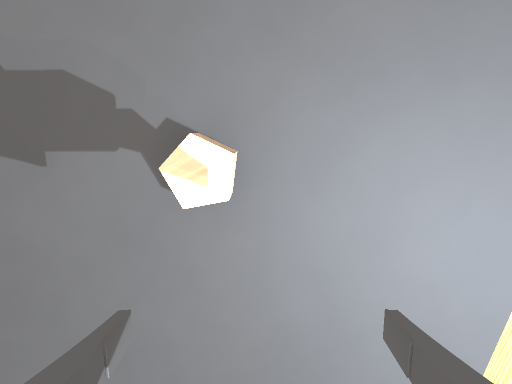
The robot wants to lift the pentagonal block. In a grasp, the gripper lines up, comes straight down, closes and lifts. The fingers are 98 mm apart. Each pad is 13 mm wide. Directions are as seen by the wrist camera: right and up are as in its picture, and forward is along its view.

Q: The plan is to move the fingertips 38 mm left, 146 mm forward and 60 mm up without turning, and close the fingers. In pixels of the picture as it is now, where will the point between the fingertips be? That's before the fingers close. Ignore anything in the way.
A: [211, 182]

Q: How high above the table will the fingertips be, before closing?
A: 8 mm

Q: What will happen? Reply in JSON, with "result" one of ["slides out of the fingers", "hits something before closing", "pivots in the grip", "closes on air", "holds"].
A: {"result": "holds"}

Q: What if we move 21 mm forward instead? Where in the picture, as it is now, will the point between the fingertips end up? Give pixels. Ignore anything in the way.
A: [257, 305]

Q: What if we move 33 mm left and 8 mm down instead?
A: [171, 344]
